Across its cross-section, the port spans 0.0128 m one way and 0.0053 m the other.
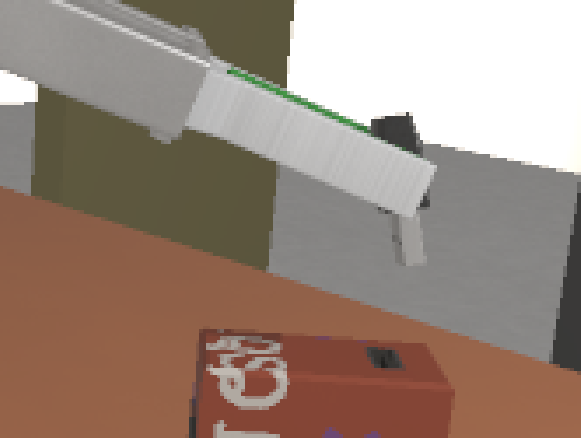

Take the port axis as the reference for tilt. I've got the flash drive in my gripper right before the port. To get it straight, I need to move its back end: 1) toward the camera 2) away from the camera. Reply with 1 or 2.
1
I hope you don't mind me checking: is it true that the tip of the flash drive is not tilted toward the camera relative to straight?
No
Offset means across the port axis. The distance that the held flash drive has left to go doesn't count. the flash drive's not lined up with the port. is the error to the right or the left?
to the right
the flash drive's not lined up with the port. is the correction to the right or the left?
to the left
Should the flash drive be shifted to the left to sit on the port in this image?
Yes
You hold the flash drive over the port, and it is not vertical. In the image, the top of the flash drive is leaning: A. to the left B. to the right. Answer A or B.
A
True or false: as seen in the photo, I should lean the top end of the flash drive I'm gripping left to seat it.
False
